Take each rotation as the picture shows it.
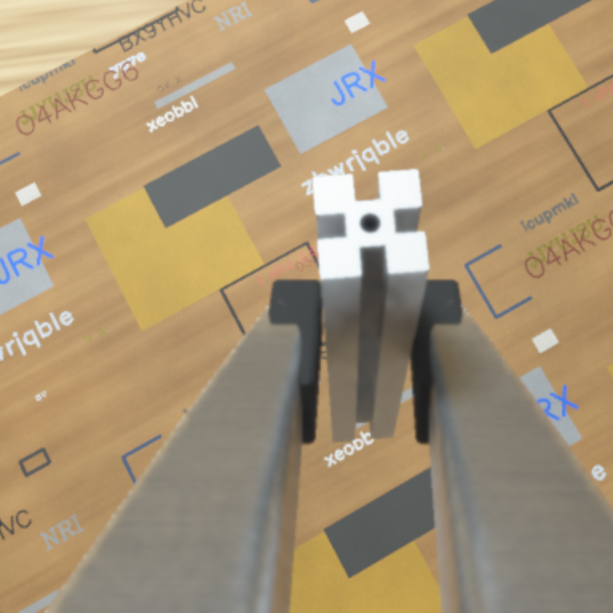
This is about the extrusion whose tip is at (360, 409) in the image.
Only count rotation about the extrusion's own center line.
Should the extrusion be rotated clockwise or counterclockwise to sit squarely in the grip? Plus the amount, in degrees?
5° clockwise
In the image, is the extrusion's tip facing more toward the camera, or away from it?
Away
